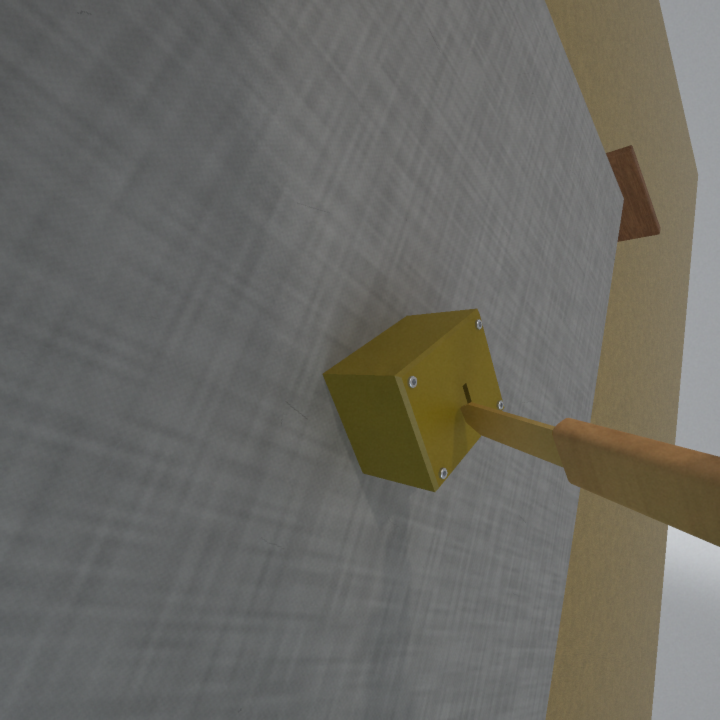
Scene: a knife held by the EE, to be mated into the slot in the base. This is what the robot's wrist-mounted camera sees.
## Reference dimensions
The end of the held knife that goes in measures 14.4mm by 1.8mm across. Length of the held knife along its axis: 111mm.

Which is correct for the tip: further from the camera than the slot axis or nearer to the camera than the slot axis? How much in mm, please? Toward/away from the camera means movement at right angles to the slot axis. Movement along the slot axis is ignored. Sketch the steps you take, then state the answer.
Tip at [463, 414], slot at [469, 400]
Gap along the axis ≈ 1.0 mm
Pushed straight in, it lands at [461, 414]
Its miss has a component of 6.4 px nearer to the camera
Scale that way ≈ 1.3 px/mm
Offset = 6.4 / 1.3 = 4.9 mm
Final answer: 4.9 mm nearer

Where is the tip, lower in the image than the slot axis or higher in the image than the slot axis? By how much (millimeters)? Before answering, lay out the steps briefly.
Tip at [463, 414], slot at [469, 400]
Gap along the axis ≈ 1.0 mm
Pushed straight in, it lands at [461, 414]
Its miss has a component of 14.4 px toward the bottom of the picture
Scale that way ≈ 2.39 px/mm
Offset = 14.4 / 2.39 = 6.0 mm
Final answer: 6.0 mm lower

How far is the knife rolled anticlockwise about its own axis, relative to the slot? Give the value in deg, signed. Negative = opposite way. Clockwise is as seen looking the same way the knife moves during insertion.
2

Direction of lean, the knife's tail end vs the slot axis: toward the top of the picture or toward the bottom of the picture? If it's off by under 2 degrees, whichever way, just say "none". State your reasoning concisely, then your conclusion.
Tip at [463, 414]
50 mm back along its center line: [562, 448]
If it were straight, that would be at [595, 427]
The difference has a component of 22.2 px toward the bottom of the picture
At about 3.17 px/mm, that's 22.2 / 3.17 = 7.0 mm
Its tail end leans asin(7.0 / 50) = 8° that way, so its tip points toward the top of the picture
Final answer: Down

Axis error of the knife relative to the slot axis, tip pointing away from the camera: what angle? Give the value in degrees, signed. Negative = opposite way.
21

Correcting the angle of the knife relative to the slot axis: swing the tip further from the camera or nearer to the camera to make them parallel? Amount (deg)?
21 degrees nearer
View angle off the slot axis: 58 degrees
